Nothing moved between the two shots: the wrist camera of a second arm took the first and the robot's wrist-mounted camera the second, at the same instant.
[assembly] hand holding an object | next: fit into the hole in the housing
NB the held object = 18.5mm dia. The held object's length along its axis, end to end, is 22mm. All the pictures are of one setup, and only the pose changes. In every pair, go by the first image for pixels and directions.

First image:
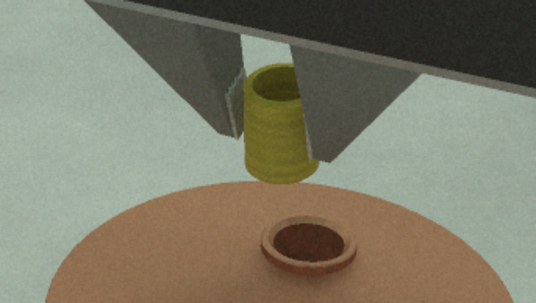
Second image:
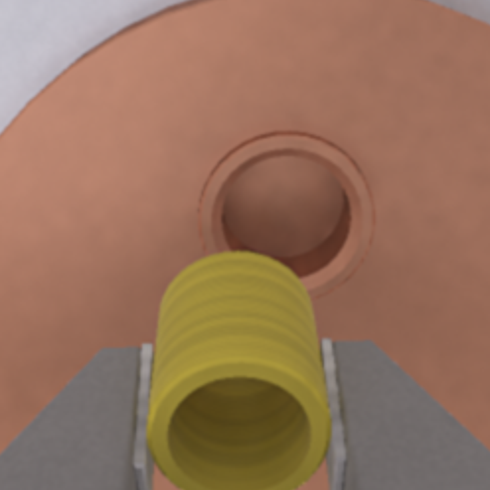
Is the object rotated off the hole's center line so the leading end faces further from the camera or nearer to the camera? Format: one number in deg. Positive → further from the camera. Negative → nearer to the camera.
+8
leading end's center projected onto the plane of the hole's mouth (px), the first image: (275, 239)
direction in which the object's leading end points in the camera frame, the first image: [0.08, 0.65, 0.75]

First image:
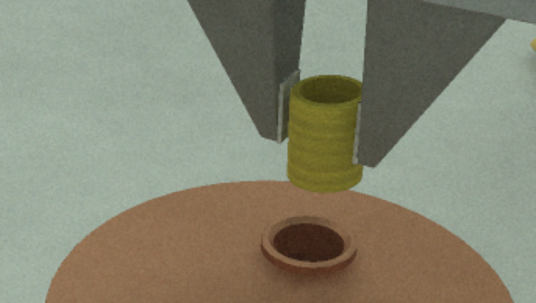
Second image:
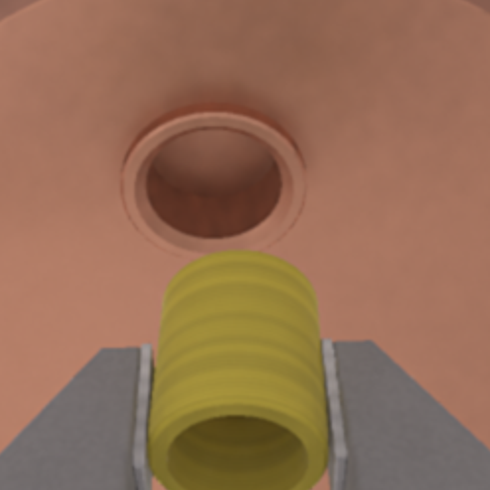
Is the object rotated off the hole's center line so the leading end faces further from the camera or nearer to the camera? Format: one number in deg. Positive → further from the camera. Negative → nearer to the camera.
-1
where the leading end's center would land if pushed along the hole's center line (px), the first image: (316, 244)
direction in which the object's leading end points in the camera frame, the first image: [0.05, 0.76, 0.65]

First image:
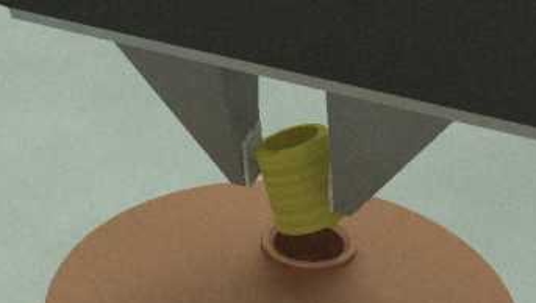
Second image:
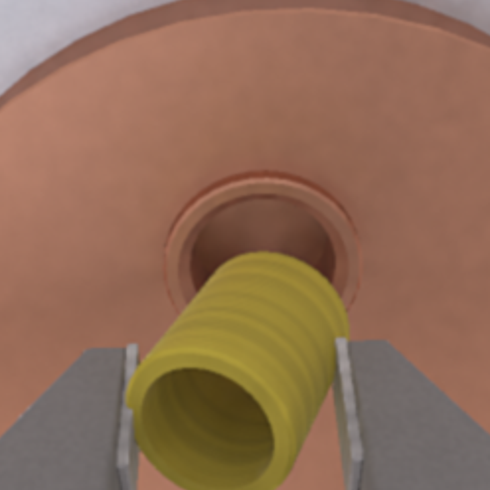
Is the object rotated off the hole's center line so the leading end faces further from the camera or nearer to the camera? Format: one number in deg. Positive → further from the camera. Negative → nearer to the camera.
-8
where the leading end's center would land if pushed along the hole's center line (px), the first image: (308, 243)
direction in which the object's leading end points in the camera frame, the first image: [0.32, 0.82, 0.48]

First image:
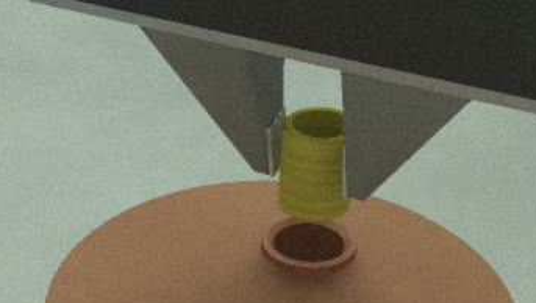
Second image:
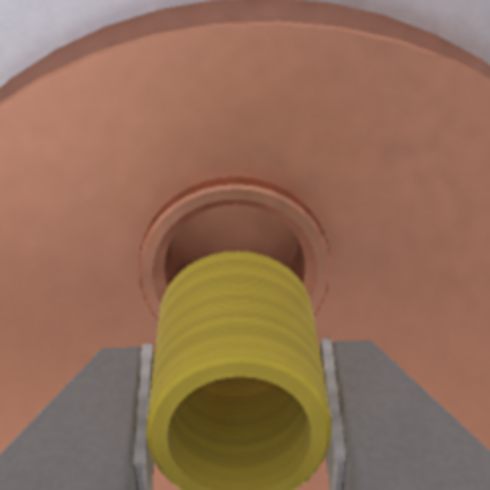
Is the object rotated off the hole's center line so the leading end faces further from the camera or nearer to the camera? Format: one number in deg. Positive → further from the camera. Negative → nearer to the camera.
0
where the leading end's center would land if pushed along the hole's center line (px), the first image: (309, 238)
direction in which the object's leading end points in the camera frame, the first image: [0.02, 0.74, 0.67]

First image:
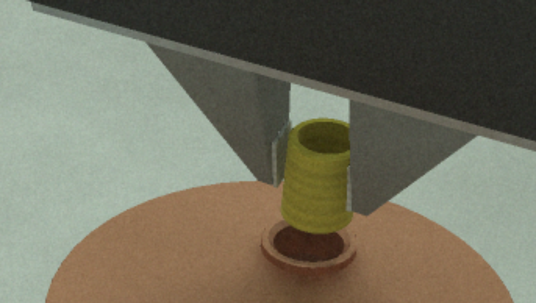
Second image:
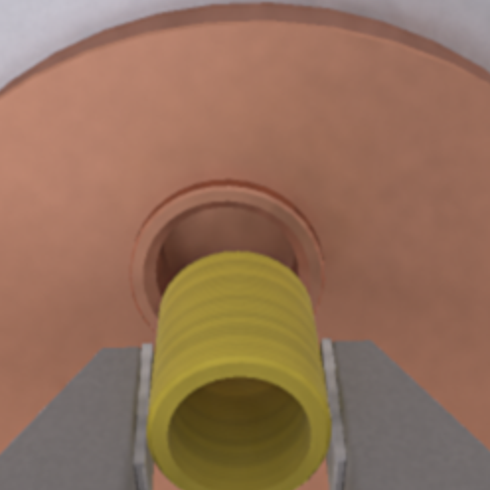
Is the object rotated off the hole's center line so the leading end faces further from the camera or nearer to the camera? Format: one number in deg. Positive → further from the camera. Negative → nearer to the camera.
+4
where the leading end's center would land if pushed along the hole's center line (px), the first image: (313, 241)
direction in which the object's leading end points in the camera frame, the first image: [0.00, 0.69, 0.72]

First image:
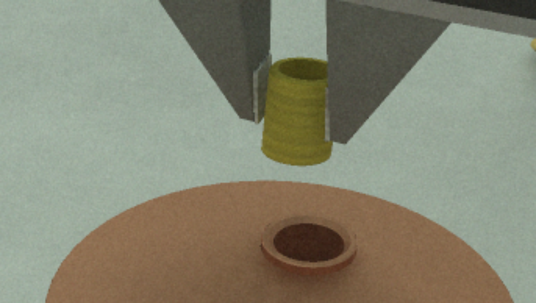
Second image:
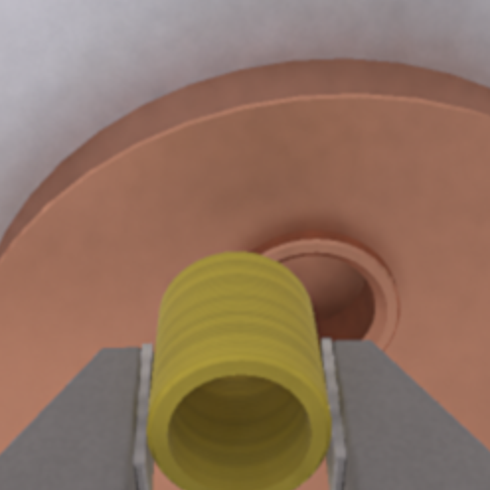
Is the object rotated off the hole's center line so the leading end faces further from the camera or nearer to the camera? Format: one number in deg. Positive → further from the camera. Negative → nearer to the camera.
-5
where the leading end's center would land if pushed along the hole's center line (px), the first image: (291, 205)
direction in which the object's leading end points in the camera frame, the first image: [-0.03, 0.79, 0.61]
